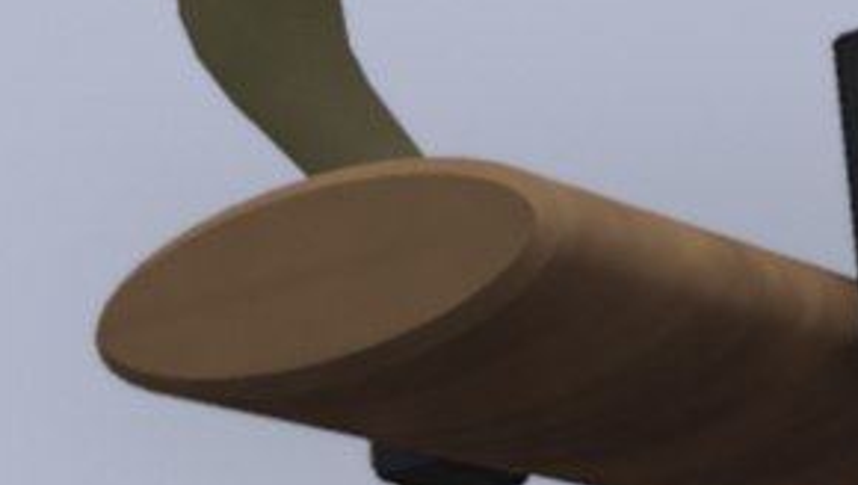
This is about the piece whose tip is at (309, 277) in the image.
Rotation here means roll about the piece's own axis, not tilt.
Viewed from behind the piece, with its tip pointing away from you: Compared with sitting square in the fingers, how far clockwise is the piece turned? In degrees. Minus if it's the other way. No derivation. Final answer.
+1
